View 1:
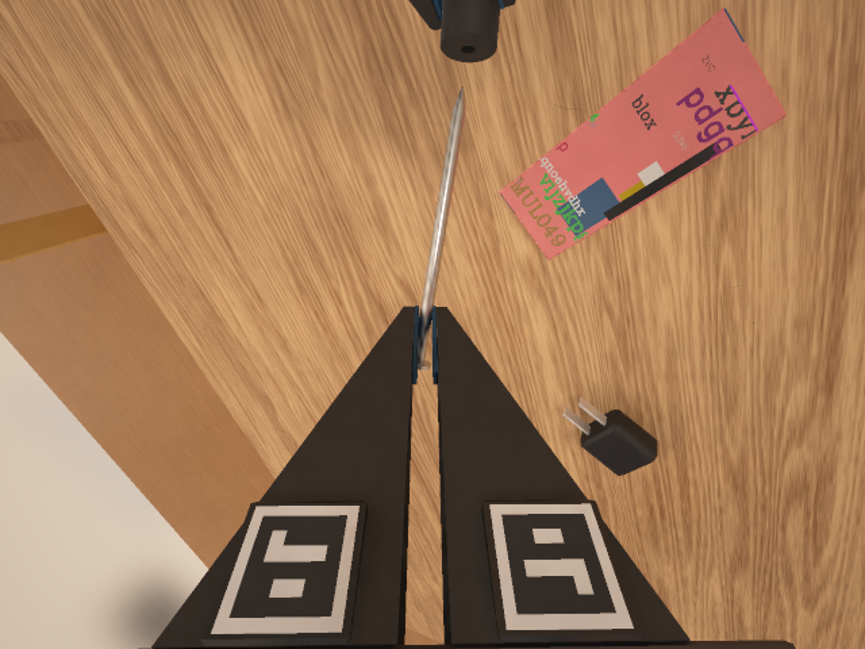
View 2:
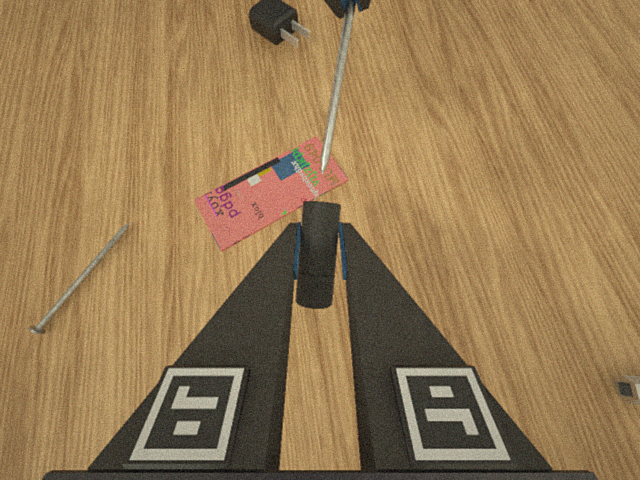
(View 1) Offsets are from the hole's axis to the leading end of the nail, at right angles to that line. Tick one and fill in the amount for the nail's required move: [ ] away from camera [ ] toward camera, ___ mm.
Away from camera, 3.7 mm

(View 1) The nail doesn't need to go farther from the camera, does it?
Yes, it does.

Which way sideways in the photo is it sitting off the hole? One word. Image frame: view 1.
left

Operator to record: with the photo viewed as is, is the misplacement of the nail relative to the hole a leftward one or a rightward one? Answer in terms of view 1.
Leftward

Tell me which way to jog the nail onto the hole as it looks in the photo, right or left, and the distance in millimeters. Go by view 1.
Right, 0.8 millimeters

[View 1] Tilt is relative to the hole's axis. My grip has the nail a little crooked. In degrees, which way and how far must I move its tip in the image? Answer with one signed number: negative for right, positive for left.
5°

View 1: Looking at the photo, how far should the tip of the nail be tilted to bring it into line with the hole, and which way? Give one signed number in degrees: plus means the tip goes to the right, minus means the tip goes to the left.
-5°

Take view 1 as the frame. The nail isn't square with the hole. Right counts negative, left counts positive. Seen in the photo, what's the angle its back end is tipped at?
5°
